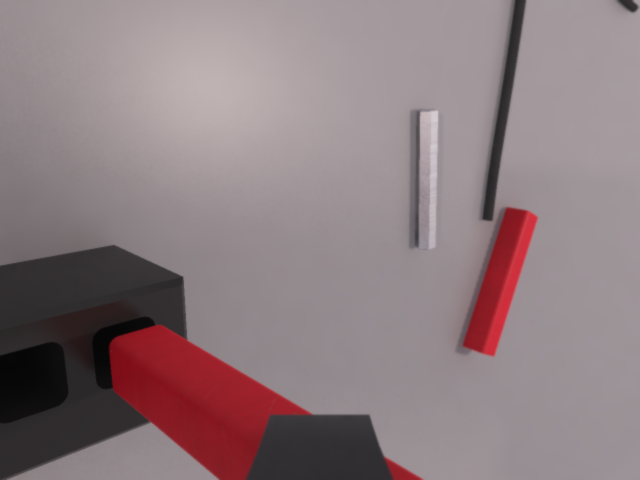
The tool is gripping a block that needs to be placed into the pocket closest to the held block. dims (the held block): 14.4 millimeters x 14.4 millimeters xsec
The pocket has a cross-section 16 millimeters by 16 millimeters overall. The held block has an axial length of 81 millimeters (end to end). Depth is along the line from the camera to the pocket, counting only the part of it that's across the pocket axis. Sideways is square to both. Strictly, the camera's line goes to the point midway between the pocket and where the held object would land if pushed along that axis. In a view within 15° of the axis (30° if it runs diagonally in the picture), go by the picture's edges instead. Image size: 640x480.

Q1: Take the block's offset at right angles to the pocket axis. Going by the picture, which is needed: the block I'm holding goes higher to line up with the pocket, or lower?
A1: lower

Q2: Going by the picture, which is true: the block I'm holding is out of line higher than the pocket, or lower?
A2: higher

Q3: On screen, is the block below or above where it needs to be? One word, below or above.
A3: above
